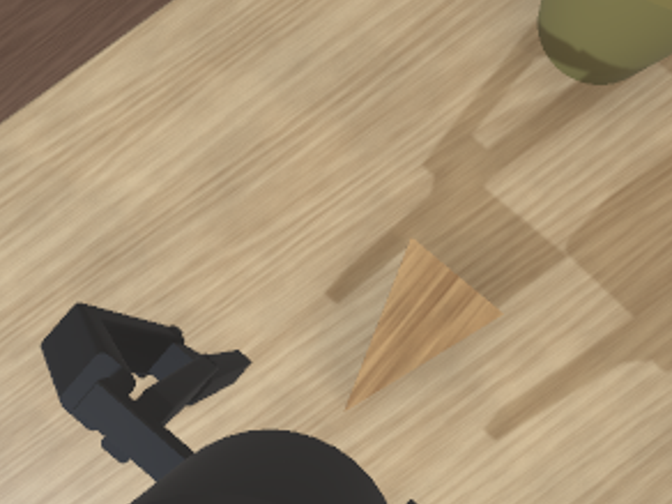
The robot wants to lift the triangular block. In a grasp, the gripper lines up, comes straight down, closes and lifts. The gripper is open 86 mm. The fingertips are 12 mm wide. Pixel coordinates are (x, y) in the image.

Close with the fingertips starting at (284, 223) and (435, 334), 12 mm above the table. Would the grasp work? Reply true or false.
false
